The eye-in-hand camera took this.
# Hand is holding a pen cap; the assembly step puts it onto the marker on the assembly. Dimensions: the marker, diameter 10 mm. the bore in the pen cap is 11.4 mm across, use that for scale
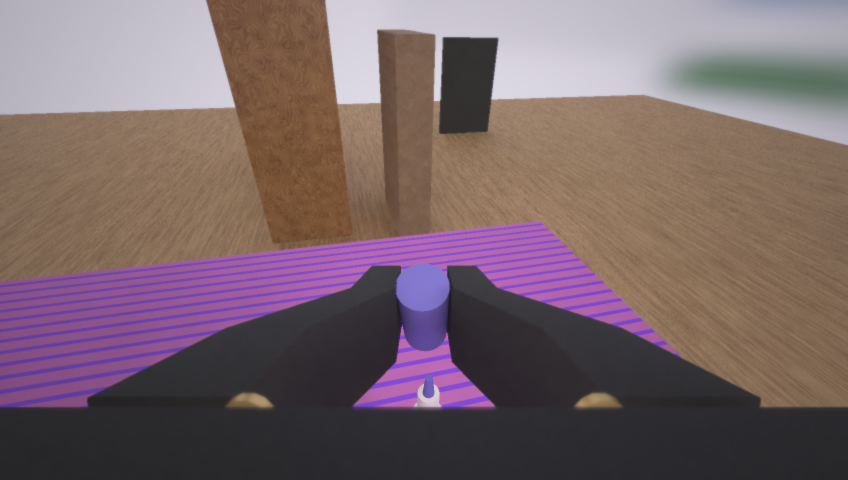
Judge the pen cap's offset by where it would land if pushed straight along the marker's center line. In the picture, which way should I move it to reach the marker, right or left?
right
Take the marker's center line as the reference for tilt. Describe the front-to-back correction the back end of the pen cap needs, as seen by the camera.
Leaning away from the camera
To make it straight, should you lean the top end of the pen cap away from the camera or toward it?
away
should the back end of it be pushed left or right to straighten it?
right
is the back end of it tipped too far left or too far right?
left
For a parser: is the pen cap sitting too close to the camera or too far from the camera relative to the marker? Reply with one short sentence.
It is too close to the camera.
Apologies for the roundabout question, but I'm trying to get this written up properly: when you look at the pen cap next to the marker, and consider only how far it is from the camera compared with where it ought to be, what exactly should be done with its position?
Move it farther from the camera
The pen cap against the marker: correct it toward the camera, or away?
away
